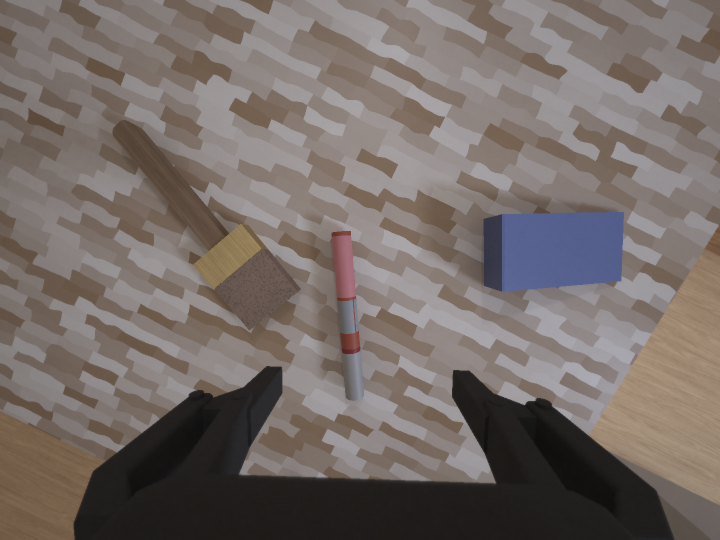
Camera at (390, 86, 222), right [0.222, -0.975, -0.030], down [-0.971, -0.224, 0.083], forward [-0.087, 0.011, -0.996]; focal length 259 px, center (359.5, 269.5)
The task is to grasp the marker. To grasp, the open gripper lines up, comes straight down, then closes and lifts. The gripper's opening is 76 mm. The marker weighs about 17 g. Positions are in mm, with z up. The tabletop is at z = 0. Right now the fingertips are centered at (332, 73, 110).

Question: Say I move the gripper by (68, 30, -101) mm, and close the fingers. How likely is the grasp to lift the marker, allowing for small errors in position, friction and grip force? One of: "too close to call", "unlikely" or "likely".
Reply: too close to call
